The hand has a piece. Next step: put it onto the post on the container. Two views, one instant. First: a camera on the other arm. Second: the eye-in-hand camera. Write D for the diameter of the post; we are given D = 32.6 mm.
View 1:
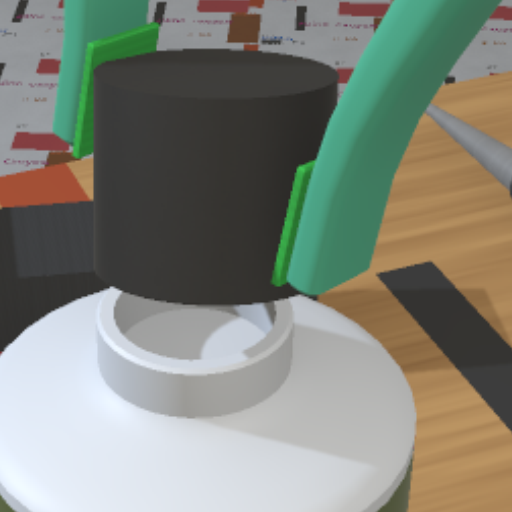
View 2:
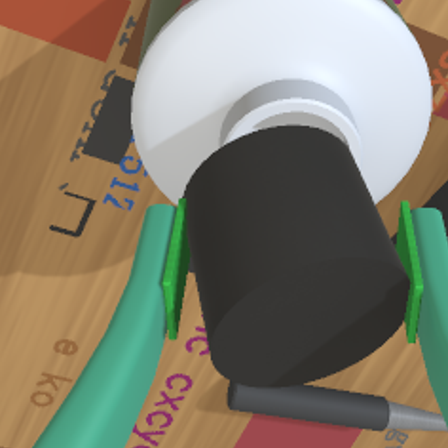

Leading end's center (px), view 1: (210, 267)
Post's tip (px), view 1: (194, 311)
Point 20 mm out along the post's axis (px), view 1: (194, 207)
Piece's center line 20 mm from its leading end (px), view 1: (213, 143)
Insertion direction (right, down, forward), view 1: [0.03, 0.79, 0.61]
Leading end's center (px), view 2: (270, 190)
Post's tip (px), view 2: (292, 163)
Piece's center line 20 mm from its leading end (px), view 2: (297, 272)
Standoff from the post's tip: 13 mm
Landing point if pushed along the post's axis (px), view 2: (266, 154)
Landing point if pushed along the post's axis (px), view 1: (209, 332)
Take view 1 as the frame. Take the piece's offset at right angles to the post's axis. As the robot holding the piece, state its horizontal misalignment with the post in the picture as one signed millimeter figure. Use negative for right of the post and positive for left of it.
-2 mm
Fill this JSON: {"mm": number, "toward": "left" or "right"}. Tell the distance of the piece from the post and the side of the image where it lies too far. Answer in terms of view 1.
{"mm": 2, "toward": "right"}
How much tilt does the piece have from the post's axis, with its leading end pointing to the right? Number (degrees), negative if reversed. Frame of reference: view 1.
-1
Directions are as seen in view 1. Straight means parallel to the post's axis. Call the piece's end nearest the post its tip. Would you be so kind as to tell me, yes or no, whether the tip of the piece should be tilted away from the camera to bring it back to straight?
Yes
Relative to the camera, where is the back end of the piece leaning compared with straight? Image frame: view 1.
Away from the camera
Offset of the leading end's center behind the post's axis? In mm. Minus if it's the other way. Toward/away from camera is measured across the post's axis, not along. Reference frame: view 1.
-6
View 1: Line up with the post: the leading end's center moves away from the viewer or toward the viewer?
Away
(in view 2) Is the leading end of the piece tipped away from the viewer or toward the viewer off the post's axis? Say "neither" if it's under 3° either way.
Toward
